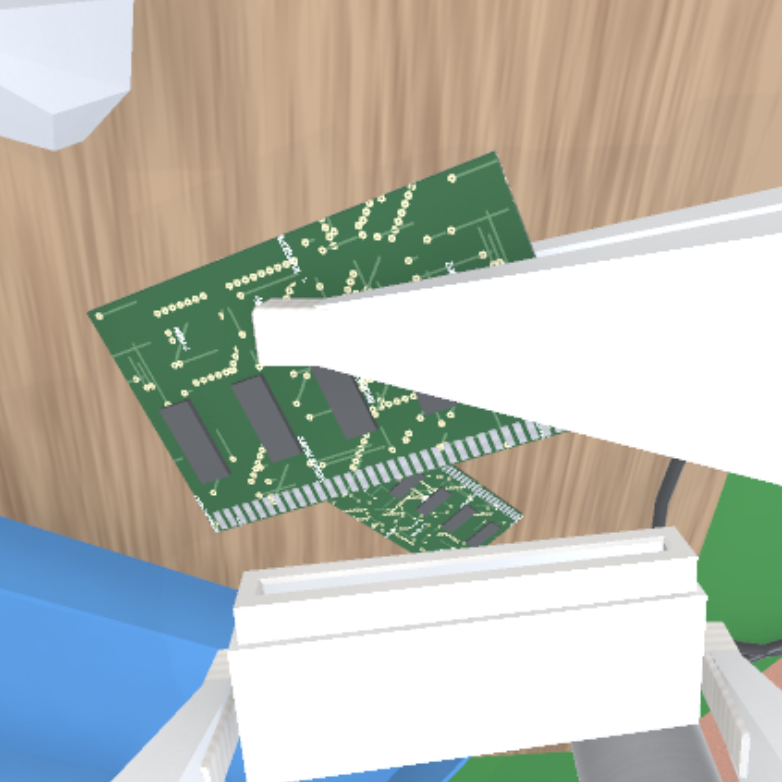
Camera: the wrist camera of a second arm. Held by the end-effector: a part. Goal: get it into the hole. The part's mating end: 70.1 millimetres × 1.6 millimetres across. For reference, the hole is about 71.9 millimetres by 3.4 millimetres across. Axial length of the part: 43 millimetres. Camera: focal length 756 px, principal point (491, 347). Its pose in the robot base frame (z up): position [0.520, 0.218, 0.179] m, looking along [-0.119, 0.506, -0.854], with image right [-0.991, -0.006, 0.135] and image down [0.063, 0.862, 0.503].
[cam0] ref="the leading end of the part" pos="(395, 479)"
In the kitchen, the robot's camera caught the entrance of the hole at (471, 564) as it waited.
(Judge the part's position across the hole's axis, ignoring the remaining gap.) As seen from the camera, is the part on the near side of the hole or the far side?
near

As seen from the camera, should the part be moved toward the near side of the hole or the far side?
far

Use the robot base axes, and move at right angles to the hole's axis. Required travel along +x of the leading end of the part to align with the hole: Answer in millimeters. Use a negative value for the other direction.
-12

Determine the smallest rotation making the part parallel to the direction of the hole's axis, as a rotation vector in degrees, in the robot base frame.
[-1, 5, -20]

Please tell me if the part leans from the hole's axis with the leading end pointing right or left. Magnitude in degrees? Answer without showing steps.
Right, 20.1 degrees

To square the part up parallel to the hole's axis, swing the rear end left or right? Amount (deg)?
Right, 20.1 degrees

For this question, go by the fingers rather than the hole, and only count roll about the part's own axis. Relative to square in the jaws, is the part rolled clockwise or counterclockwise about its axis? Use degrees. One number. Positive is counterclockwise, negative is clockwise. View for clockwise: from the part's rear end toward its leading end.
-0.8

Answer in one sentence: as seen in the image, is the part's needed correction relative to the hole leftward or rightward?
Its needed correction is rightward.

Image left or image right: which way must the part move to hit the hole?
Image right

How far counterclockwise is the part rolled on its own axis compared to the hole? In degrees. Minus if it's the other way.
-17.0

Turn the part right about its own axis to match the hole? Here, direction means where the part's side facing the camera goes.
Yes

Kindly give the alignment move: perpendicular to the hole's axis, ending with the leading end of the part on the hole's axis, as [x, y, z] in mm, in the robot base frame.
[-12.2, 0.4, -1.7]

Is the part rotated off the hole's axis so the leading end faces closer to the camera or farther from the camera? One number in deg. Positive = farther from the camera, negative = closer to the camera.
0.1

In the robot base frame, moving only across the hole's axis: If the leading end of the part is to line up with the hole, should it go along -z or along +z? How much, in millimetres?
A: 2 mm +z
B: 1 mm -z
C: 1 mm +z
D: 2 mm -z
D

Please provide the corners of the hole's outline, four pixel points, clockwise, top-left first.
(262, 581), (662, 538), (669, 547), (259, 592)

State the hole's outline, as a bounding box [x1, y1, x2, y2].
[259, 538, 669, 592]

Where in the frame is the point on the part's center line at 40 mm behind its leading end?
(286, 257)

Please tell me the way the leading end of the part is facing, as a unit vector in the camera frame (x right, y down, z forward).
[0.37, 0.88, 0.30]

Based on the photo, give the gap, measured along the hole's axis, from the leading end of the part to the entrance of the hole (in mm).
18 mm

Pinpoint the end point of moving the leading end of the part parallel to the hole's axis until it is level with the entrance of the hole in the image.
(401, 576)

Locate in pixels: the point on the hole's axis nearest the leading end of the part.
(467, 469)
